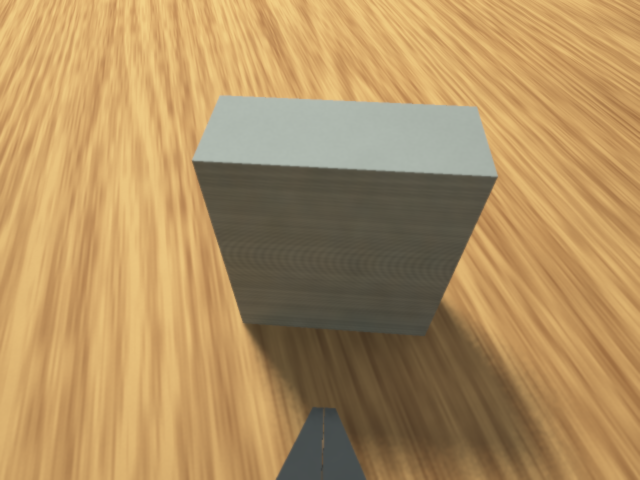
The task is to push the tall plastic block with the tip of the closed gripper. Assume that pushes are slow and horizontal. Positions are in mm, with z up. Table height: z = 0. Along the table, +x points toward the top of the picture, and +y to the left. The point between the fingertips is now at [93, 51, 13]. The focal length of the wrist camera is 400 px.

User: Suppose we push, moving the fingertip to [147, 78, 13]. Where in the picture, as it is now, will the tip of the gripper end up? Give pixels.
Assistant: [247, 259]

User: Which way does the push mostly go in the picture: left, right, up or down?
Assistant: up

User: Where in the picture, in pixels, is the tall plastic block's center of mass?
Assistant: [338, 234]

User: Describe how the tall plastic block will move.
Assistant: It slides, and turns clockwise by about 25° (seen from above).

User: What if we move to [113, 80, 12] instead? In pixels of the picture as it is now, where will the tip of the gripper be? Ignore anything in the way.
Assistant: [227, 353]
